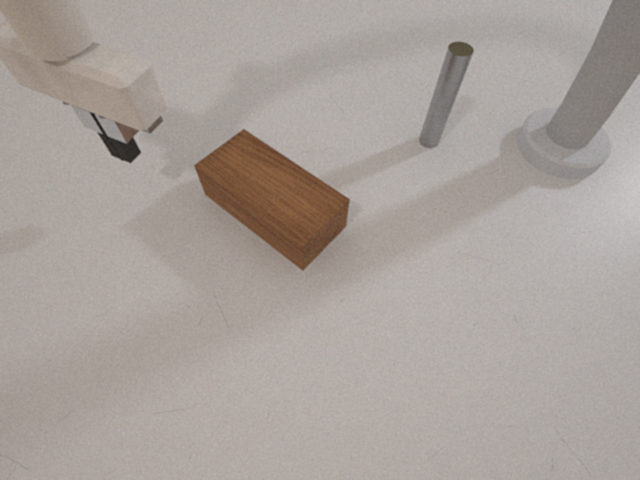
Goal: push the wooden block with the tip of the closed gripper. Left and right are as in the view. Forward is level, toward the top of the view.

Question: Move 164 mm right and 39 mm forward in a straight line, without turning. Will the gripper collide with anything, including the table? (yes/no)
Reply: no
